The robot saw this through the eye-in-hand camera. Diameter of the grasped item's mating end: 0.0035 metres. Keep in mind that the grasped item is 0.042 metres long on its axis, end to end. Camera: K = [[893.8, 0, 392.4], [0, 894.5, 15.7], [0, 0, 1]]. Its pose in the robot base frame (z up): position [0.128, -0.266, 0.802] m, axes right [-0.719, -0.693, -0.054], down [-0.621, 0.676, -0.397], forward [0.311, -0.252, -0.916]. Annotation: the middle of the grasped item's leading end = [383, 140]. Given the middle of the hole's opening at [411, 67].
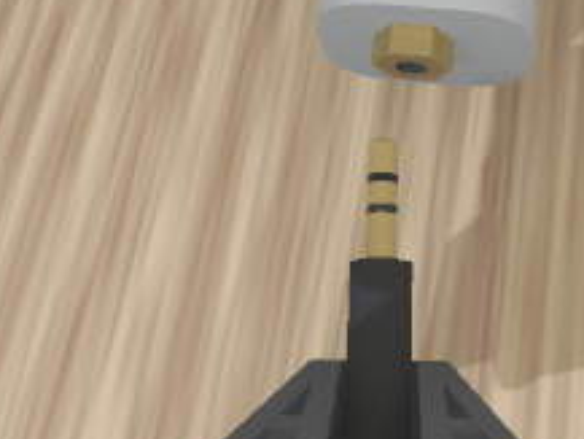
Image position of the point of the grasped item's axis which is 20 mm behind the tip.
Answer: [380, 319]
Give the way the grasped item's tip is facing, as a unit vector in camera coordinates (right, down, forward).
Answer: [0.01, -0.92, 0.39]
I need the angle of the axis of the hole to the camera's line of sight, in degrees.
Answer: 70
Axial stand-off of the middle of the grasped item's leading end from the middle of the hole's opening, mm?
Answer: 10.6 mm
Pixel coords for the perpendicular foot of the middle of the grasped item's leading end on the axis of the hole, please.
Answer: [402, 149]
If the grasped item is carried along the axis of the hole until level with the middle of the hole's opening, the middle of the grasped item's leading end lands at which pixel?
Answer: [393, 56]
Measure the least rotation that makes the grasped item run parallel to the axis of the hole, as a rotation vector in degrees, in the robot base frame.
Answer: [0, 0, -5]
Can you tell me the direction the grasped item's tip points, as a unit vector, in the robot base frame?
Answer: [0.68, -0.73, 0.00]
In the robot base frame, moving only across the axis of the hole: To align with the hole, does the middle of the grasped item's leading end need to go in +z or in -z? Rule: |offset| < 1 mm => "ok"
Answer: -z
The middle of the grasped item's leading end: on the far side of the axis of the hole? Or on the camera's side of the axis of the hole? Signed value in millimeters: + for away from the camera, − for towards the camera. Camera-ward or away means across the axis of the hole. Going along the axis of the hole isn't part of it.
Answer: -3.3
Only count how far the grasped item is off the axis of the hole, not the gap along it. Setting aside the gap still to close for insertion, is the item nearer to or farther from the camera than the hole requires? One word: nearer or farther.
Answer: nearer
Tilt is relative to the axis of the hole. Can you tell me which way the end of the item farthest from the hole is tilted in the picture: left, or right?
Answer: Right
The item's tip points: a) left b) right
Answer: a
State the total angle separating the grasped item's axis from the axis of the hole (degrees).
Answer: 5
